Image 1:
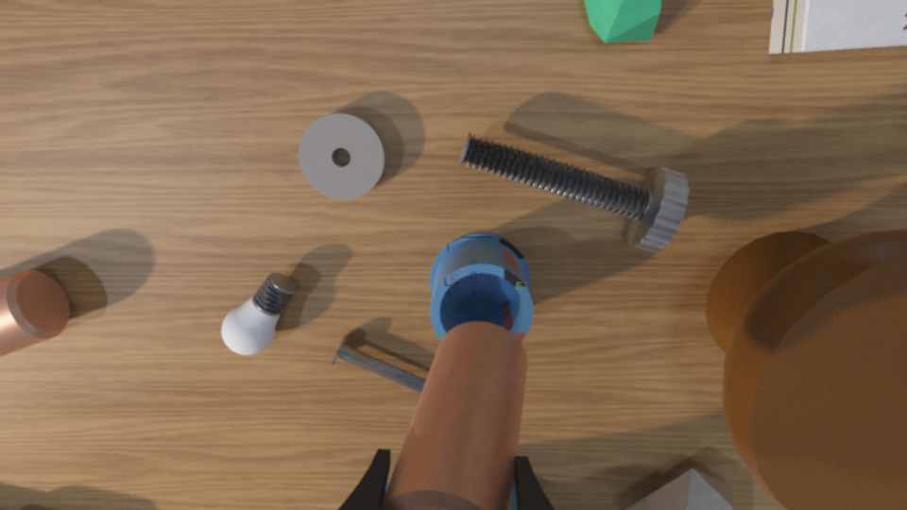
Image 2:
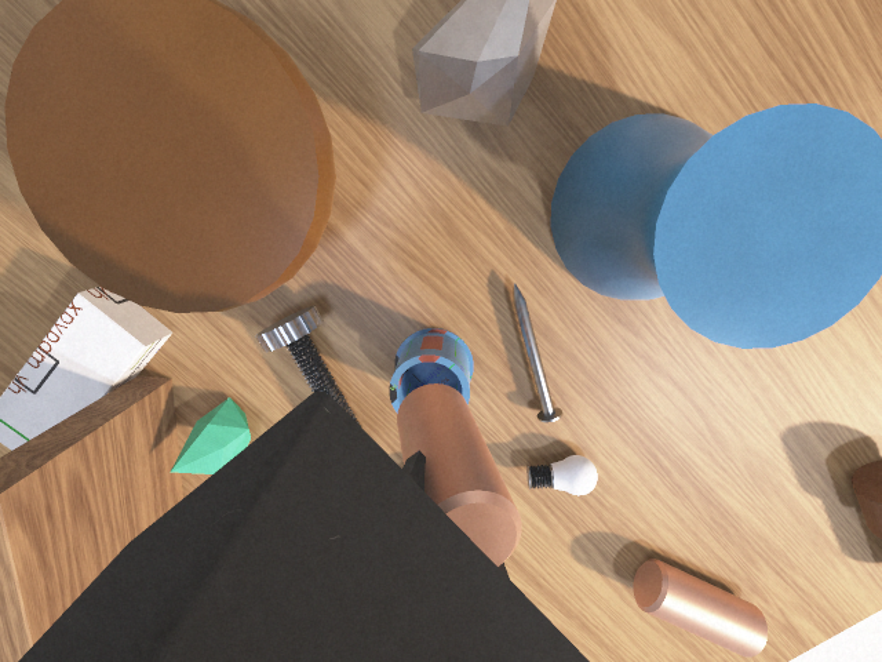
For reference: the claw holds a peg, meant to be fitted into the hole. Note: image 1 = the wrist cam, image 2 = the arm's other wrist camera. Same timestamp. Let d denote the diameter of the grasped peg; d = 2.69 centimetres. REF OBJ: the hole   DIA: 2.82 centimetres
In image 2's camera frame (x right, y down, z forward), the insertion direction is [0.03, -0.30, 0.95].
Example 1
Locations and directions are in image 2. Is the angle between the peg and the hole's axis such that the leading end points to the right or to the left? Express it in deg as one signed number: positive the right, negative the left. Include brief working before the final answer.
Leading end at (432, 414)
50 mm back along its center line: (459, 499)
If it were straight, that would be at (420, 498)
The difference has a component of 38.6 px to the right
At about 3.62 px/mm, that's 38.6 / 3.62 = 10.7 mm
Its back end leans asin(10.7 / 50) = 12° that way, so its leading end points to the left
Final answer: -12

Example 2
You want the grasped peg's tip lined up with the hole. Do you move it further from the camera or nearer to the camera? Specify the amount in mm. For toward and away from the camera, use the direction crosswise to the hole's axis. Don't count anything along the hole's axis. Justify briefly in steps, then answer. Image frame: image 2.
Image 2: leading end at (432, 414), hole at (429, 392)
Image 1: leading end at (483, 356), hole at (481, 312)
Let g be the gap along the axis, d the offset away from image 2's camera, and s the offset to the right in image 2
s ≈ 2.4 mm
In image 2 it looks 7.6 mm out along the axis: 0.42 g + 0.91 d - 0.01 s = 7.6
In image 1 it looks 13.0 mm out along the axis: 0.39 g - 0.75 d + 0.54 s = 13.0
Solving: g = 24.4 mm, d = -2.9 mm
Final answer: further, 2.9 mm

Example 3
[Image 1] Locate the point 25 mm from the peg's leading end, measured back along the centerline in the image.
(469, 412)

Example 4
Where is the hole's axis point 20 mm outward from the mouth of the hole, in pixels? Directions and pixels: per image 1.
(483, 338)

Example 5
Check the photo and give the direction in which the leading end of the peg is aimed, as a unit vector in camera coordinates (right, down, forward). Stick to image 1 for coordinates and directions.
[0.18, -0.43, 0.89]

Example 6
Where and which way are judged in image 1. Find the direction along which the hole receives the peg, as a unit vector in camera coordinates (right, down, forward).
[0.03, -0.30, 0.95]

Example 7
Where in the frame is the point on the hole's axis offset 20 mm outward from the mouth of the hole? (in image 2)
(425, 414)

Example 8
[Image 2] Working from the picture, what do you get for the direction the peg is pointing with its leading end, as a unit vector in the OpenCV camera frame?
[-0.19, -0.31, 0.93]

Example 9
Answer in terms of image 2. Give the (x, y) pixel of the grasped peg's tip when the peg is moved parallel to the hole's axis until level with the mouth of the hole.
(436, 387)

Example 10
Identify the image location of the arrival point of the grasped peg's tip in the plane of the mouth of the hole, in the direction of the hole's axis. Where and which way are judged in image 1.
(481, 323)
